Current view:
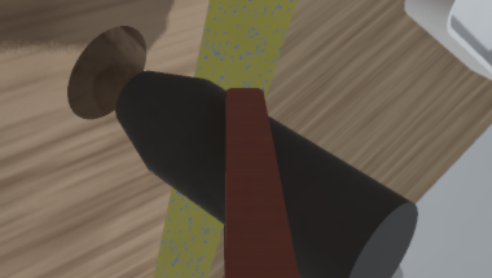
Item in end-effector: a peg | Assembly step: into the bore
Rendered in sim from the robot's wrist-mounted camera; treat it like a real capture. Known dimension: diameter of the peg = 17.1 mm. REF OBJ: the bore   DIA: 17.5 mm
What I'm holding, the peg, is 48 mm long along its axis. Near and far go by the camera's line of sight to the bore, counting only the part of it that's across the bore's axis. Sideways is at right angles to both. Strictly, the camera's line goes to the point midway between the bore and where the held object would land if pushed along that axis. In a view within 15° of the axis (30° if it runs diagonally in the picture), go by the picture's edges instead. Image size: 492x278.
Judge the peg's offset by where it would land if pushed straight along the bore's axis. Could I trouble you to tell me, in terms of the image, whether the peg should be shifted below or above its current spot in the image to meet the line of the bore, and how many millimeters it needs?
Above, 1 mm
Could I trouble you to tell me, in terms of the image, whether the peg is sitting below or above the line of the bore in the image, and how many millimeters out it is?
Below, 1 mm
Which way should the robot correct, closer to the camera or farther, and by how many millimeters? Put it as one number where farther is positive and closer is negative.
-1 mm
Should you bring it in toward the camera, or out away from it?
In toward the camera
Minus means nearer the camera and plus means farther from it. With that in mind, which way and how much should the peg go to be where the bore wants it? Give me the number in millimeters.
-1 mm
